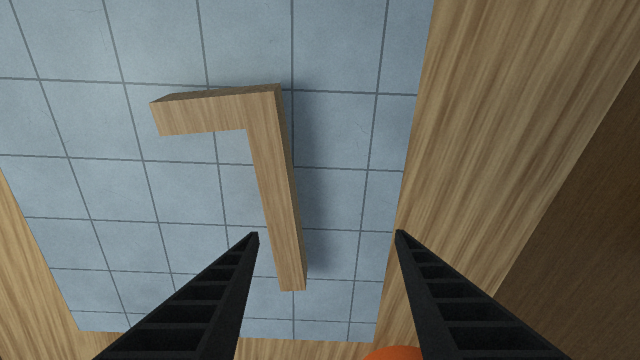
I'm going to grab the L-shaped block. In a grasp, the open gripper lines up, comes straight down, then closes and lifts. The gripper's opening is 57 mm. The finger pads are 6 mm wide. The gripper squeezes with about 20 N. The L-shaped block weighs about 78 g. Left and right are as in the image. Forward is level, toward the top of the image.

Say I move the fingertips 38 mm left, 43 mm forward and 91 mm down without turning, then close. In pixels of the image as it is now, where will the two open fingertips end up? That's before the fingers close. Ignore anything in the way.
(220, 91) and (311, 88)

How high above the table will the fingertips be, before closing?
16 mm

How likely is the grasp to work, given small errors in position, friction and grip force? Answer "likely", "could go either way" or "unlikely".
unlikely
